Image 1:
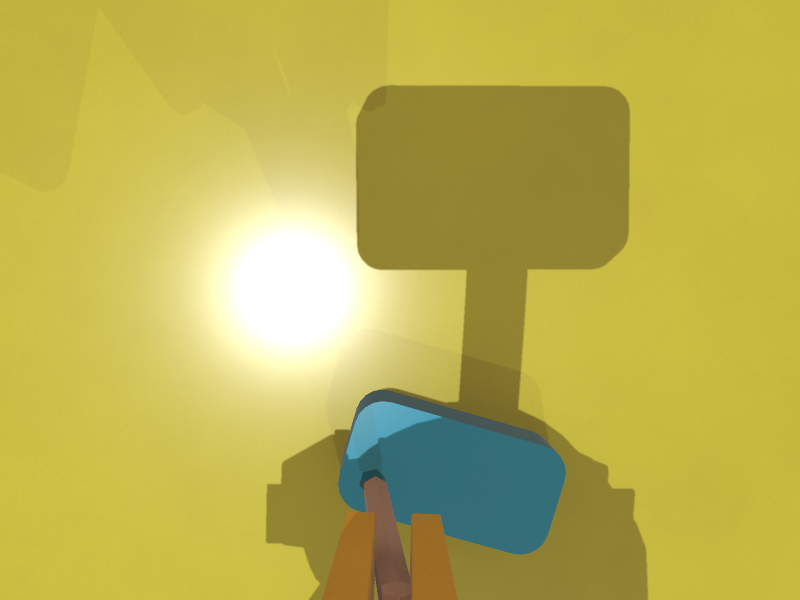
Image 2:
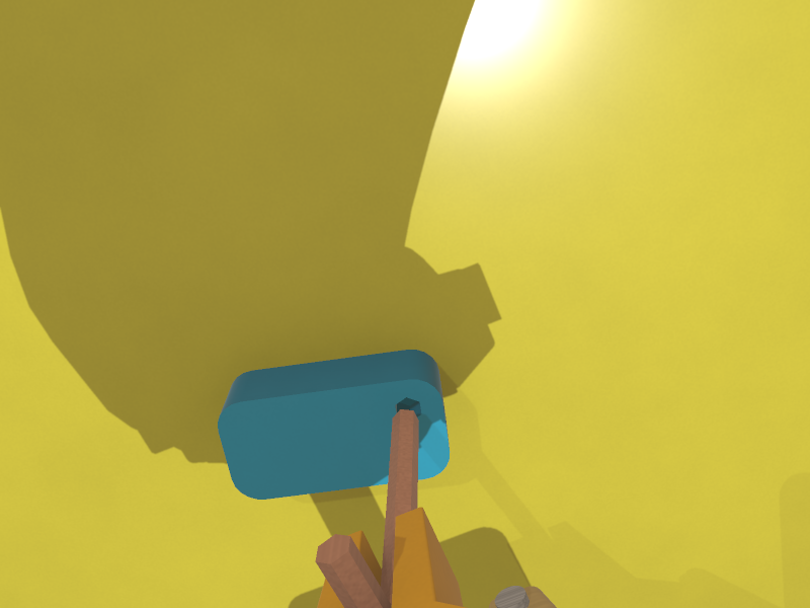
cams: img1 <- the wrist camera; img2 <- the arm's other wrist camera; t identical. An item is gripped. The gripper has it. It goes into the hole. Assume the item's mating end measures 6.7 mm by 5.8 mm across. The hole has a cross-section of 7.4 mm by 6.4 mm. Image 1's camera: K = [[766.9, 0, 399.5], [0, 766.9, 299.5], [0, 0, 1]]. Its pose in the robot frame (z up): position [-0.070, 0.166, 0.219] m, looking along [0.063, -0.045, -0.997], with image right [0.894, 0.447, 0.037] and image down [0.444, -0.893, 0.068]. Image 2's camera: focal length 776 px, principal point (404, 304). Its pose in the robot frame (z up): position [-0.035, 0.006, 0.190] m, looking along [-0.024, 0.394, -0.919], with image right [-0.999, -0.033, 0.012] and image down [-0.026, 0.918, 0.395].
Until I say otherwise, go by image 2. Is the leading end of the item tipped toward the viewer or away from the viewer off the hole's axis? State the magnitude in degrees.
2 deg toward

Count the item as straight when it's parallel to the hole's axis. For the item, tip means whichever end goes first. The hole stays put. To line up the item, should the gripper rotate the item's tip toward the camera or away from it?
Rotate the tip 2° away from the camera.

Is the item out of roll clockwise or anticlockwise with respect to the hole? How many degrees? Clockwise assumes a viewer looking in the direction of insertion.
15 deg anticlockwise

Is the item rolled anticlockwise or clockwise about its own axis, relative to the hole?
Anticlockwise

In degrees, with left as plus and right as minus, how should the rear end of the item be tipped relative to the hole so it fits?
-2°

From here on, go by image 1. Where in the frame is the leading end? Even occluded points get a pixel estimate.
(375, 488)

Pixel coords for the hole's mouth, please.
(372, 481)

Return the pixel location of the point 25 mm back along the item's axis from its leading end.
(381, 519)

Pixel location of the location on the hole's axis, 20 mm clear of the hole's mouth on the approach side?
(372, 507)

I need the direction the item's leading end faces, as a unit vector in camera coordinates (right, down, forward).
[-0.09, -0.05, 1.00]

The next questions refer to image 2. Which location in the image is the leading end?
(405, 418)

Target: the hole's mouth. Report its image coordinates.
(408, 409)

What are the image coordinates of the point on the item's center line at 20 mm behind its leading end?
(403, 467)

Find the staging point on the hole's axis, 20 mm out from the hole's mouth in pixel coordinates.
(409, 454)

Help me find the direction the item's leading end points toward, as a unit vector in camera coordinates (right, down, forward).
[0.03, -0.43, 0.90]

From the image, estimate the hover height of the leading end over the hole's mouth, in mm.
4.4

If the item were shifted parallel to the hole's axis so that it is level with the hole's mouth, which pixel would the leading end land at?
(405, 409)

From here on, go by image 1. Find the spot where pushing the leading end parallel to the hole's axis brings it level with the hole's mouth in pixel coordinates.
(375, 483)

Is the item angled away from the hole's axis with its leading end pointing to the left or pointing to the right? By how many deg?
3 deg left

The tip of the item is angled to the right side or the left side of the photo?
It is angled to the left side.
